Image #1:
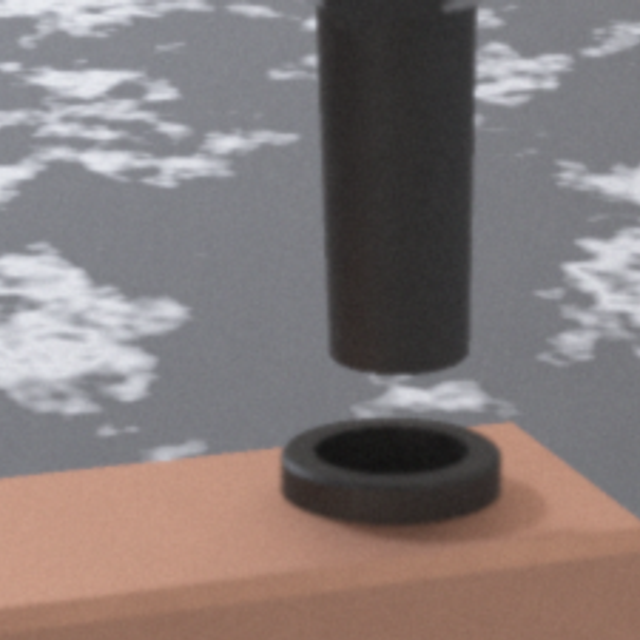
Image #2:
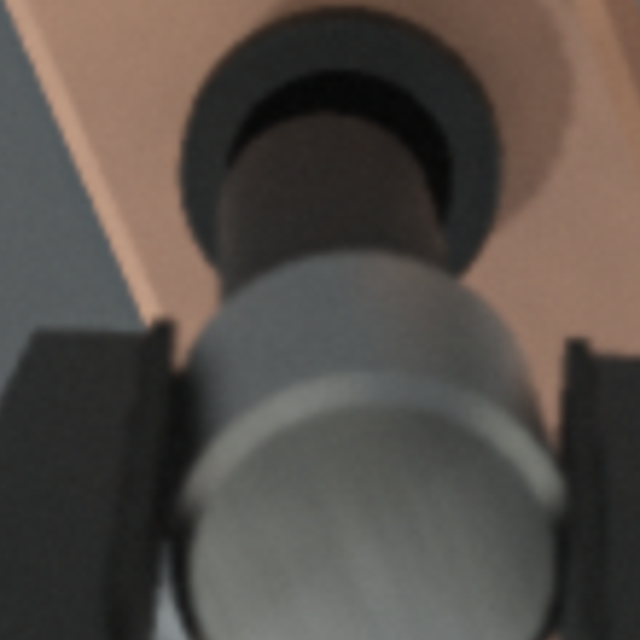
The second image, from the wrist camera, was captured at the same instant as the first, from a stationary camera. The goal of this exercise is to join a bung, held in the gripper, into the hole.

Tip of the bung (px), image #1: [399, 350]
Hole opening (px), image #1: [391, 449]
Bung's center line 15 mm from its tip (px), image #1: [397, 171]
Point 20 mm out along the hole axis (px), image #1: [391, 210]
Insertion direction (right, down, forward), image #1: [-0.01, 0.92, 0.40]
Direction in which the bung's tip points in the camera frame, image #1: [0.00, 0.89, 0.46]
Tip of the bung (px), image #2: [324, 216]
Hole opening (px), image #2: [339, 180]
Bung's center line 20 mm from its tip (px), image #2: [342, 349]
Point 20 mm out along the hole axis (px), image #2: [330, 300]
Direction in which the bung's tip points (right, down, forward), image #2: [0.00, -0.39, 0.92]
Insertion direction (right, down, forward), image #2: [0.07, -0.38, 0.92]
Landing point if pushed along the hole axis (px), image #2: [329, 169]
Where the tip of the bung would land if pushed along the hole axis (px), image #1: [399, 447]
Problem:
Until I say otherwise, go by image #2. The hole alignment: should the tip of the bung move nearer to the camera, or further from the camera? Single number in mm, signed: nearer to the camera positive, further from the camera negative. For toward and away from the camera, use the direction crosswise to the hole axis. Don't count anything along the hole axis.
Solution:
-0.6
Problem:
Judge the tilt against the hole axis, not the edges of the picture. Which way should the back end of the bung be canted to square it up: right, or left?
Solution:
It should be canted left.
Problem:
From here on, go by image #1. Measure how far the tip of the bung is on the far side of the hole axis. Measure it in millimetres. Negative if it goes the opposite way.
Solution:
0.6
